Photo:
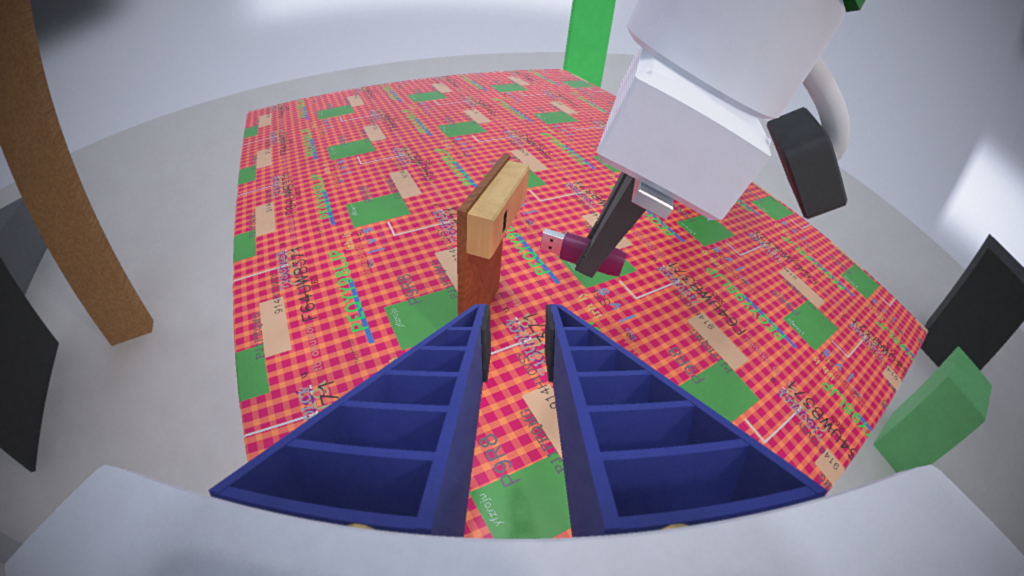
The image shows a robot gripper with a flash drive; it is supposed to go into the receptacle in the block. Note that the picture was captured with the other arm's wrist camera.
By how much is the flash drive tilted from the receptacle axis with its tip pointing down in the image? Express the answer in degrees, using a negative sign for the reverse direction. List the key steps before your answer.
Tip at [542, 238]
30 mm back along its center line: [594, 255]
If it were straight, that would be at [595, 252]
The difference has a component of 2.9 px down in the image
At about 1.84 px/mm, that's 2.9 / 1.84 = 1.6 mm
Its tail end leans asin(1.6 / 30) = 3° that way, so its tip points up in the image
Answer: -3

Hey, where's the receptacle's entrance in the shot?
[504, 221]

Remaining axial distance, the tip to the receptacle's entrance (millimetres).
22.5 mm

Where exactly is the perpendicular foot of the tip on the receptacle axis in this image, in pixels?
[543, 231]

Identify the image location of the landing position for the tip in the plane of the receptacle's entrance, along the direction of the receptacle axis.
[503, 228]

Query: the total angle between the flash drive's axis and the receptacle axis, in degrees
4
